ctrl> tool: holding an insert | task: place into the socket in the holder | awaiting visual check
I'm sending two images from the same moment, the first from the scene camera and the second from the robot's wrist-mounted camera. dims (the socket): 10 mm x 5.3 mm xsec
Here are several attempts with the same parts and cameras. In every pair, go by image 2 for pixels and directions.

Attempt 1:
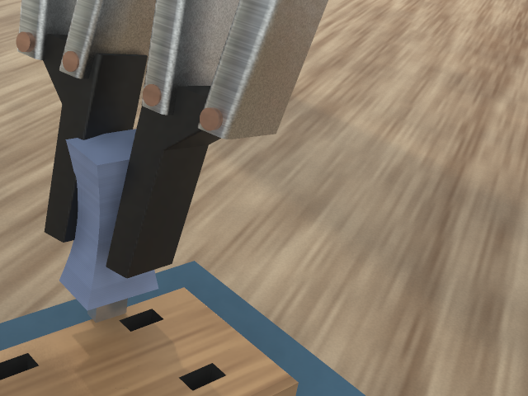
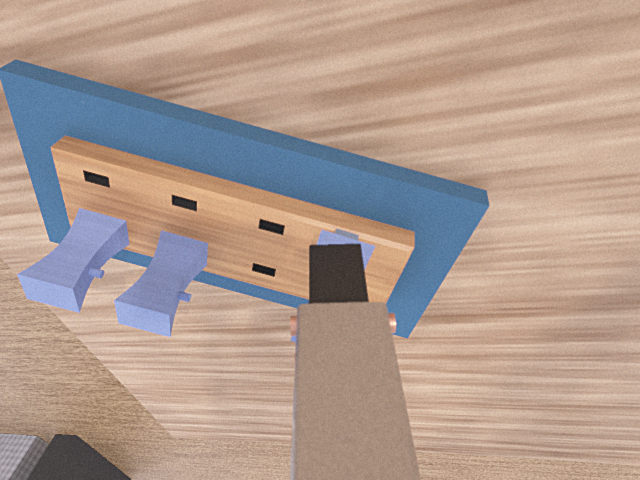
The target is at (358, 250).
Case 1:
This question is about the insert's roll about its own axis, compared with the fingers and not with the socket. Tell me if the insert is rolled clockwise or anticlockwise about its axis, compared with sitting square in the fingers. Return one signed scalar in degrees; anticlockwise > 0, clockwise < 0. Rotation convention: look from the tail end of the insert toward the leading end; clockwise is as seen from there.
-16
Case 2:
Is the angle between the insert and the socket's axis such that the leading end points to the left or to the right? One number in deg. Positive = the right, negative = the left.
0
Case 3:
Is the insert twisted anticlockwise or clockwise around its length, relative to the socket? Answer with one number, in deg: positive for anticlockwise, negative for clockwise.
-2
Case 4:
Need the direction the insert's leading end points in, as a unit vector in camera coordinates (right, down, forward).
[0.17, -0.66, 0.73]

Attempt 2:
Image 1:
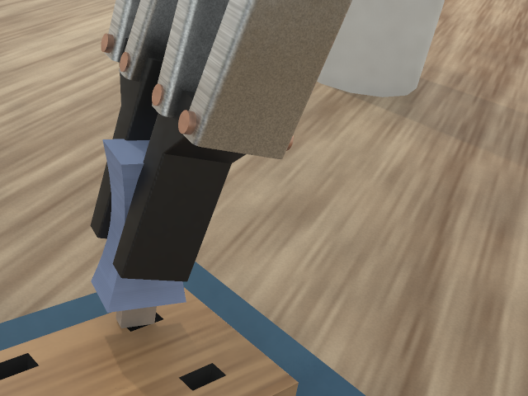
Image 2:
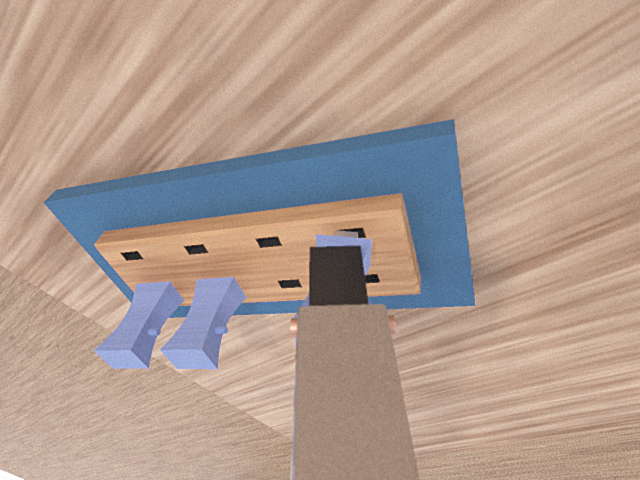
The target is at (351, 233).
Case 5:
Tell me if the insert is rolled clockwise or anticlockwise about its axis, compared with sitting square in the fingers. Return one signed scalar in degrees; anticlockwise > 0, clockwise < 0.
0
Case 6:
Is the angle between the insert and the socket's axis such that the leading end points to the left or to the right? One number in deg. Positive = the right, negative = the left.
-1
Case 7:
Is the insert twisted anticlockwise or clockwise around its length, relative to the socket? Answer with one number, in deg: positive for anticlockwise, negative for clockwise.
-16
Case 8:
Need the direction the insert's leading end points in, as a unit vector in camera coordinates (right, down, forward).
[0.17, -0.66, 0.73]

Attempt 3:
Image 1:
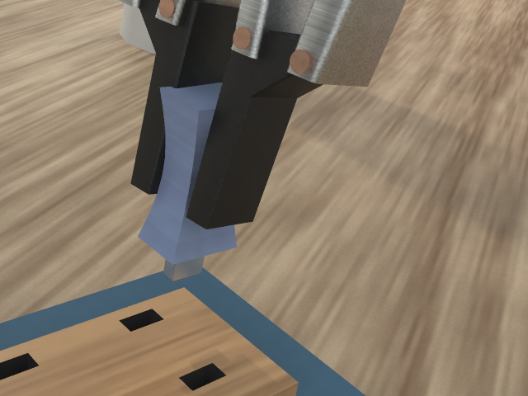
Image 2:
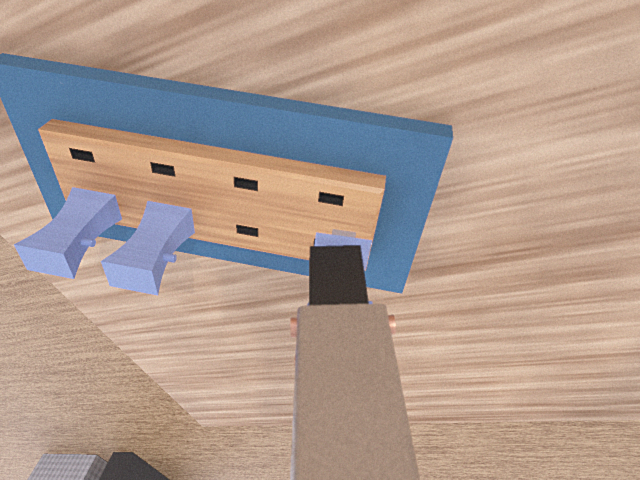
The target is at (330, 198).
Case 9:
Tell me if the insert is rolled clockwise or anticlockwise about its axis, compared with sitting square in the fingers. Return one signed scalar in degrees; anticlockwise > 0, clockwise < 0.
-6
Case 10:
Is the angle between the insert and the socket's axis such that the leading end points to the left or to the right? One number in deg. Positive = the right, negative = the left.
-3
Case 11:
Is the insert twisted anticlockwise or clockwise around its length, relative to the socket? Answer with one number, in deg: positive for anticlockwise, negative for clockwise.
0
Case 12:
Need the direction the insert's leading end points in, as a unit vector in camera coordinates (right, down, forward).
[0.12, -0.67, 0.73]

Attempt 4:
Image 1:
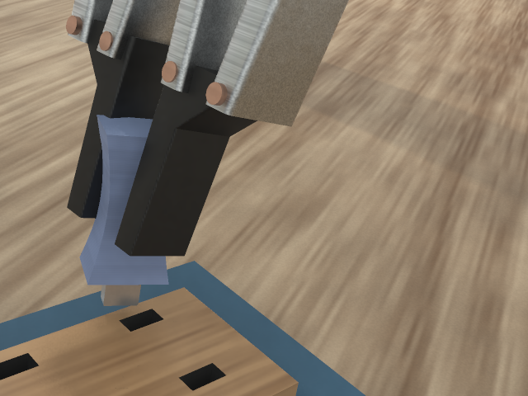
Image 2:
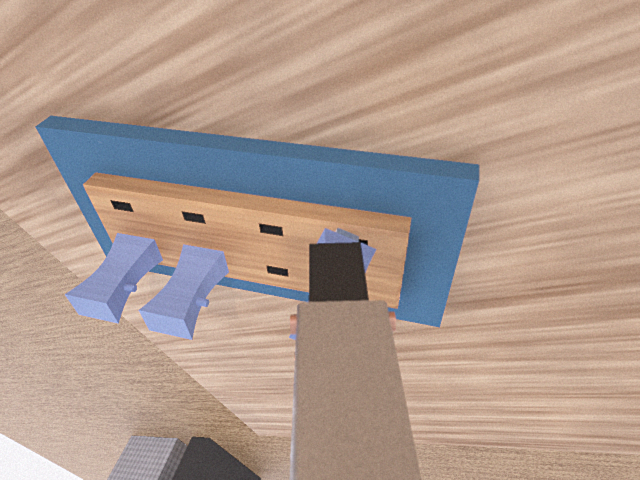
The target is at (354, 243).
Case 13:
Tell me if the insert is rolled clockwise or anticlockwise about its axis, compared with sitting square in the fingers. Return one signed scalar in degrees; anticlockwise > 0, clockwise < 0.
-23
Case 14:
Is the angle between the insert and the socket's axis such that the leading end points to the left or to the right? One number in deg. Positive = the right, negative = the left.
-5
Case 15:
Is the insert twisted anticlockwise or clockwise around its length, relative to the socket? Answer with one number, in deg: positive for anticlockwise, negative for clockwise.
-23
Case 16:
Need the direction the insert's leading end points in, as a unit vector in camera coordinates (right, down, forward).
[0.17, -0.66, 0.73]

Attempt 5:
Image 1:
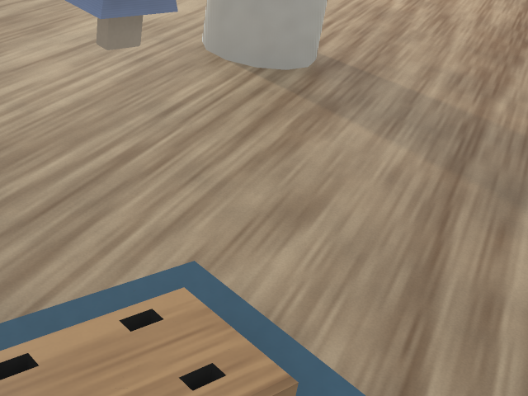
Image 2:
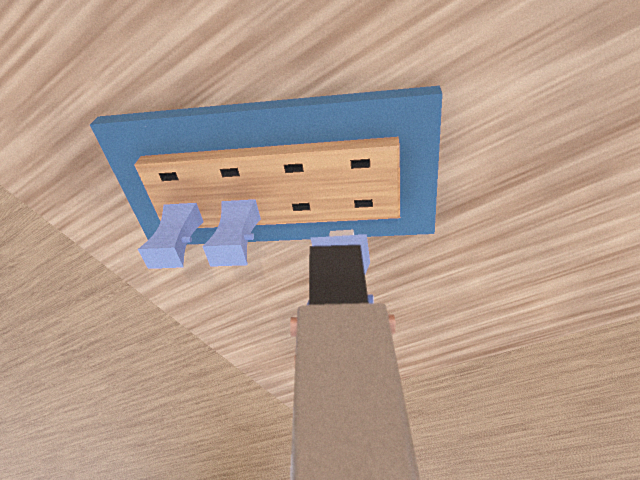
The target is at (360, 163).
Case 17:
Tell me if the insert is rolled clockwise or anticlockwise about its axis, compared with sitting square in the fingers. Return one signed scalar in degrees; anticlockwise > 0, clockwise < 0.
8
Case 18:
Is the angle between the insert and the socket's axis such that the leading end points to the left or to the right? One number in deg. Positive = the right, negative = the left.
1
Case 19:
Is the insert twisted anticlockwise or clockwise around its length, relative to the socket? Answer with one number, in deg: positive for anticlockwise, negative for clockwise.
2
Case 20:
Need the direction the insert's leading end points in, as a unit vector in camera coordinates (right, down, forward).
[0.09, -0.67, 0.74]

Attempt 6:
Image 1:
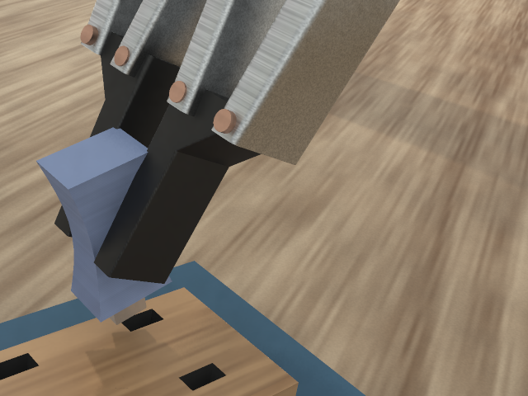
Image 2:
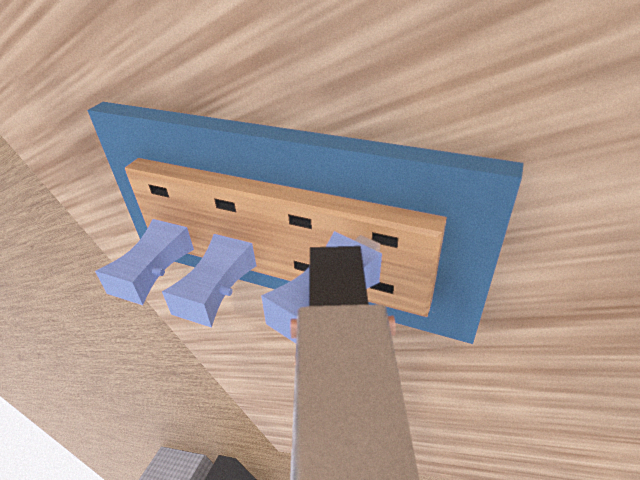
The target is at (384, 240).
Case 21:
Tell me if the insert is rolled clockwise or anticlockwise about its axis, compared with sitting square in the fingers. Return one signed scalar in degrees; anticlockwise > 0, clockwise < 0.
0
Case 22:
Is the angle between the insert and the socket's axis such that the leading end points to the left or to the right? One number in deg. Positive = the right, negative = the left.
15
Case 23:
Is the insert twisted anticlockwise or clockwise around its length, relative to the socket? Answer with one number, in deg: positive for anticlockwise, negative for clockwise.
-2
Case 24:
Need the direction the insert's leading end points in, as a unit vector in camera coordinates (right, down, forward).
[0.61, -0.53, 0.59]
